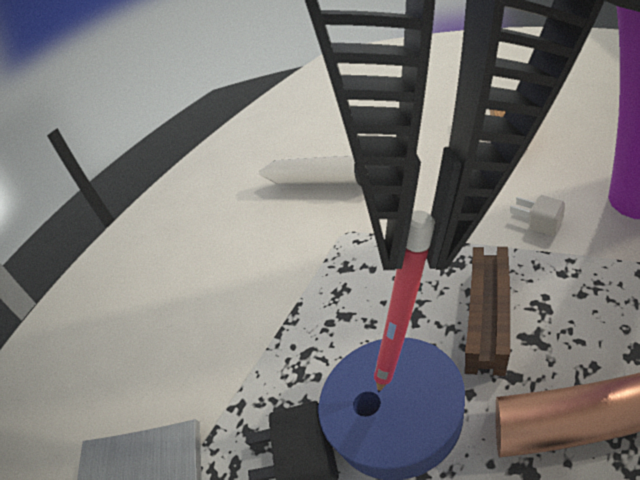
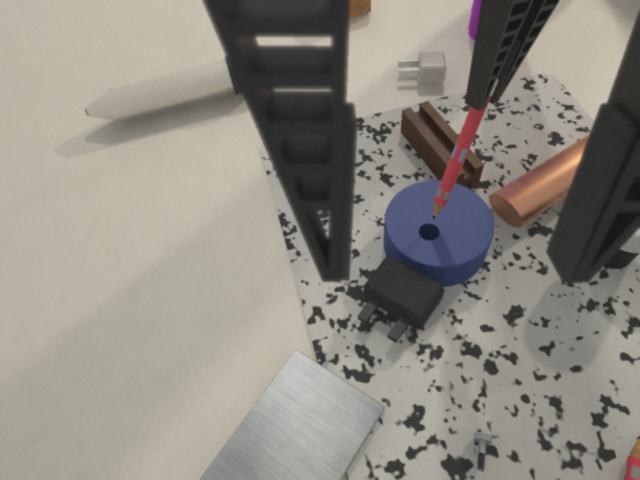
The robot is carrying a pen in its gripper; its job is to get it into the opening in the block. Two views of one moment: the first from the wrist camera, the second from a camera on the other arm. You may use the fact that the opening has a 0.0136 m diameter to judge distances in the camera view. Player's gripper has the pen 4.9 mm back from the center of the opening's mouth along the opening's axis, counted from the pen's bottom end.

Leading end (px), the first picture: [378, 391]

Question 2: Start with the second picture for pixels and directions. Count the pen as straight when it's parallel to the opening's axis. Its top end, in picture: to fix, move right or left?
left
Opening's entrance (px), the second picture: [429, 231]
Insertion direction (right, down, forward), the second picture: [0.08, 0.56, 0.82]
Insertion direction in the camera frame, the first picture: [0.30, 0.74, 0.60]
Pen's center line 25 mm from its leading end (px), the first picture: [386, 364]
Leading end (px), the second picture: [433, 218]
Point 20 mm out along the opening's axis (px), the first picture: [357, 385]
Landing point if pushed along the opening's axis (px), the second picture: [432, 223]

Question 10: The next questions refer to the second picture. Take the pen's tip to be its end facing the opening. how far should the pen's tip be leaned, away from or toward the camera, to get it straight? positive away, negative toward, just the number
+15°

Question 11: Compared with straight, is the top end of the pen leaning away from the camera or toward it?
Away
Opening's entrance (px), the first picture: [366, 403]

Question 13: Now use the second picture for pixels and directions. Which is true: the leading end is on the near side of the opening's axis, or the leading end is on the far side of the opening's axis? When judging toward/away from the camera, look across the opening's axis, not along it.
Far side

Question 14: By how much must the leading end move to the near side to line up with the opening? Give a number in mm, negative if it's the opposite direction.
7
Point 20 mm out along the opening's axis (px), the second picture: [432, 213]
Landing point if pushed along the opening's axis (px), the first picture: [380, 396]
